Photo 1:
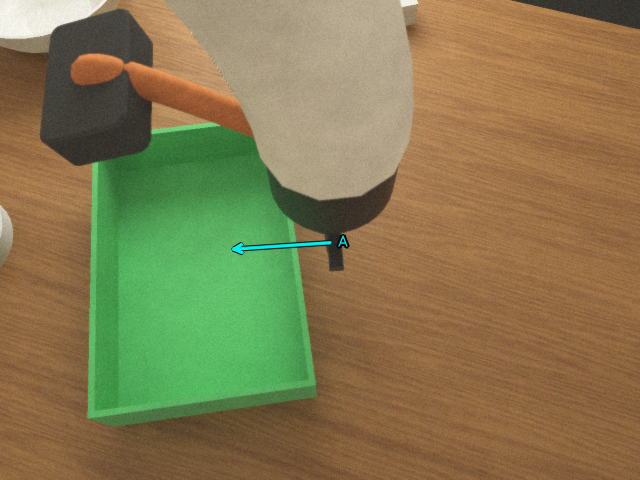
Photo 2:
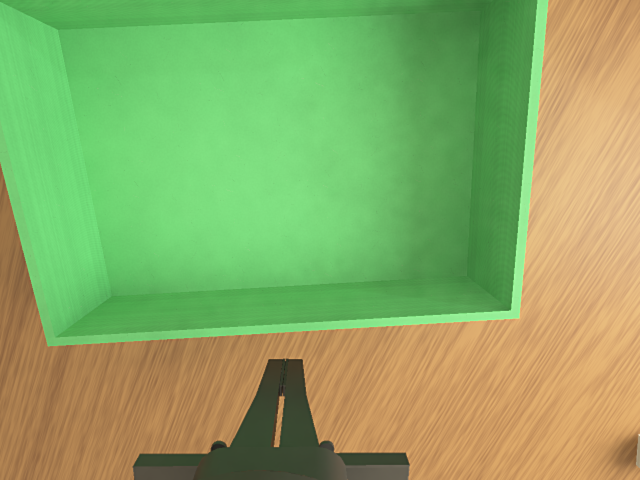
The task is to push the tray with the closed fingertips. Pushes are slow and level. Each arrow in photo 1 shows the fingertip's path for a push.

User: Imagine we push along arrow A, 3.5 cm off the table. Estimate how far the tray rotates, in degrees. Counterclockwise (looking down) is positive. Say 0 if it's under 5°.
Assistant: 0
